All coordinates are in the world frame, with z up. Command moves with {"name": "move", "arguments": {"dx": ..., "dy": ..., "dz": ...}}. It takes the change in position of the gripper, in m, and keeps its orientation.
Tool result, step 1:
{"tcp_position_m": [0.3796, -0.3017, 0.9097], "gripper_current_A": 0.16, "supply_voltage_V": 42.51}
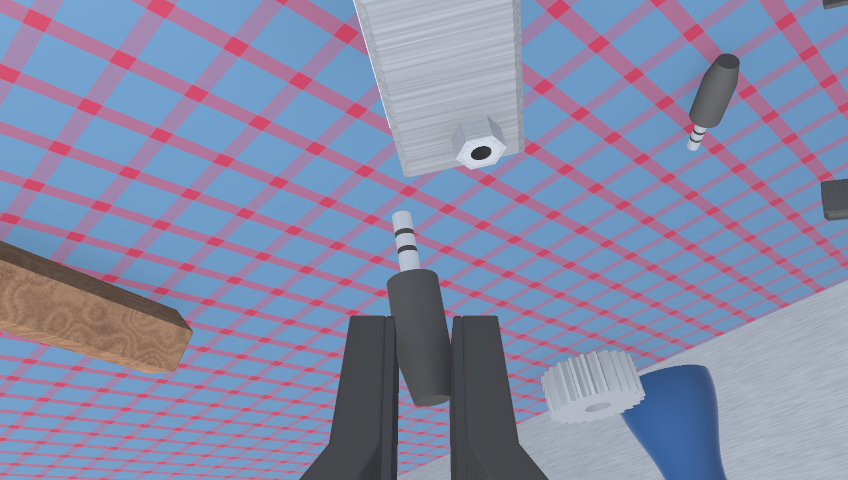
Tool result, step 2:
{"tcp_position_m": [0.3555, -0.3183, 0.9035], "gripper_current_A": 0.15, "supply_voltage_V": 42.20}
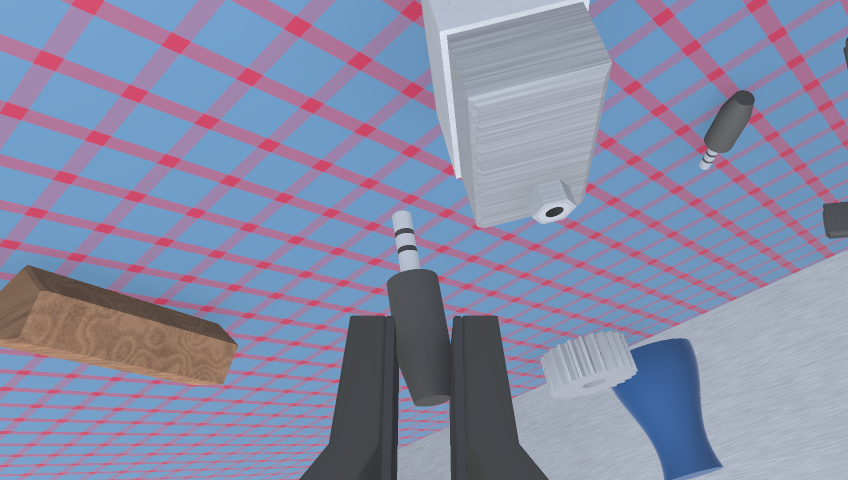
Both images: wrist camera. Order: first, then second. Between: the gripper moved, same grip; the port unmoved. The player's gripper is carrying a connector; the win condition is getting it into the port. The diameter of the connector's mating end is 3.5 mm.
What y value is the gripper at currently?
-0.3183 m
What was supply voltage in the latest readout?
42.20 V
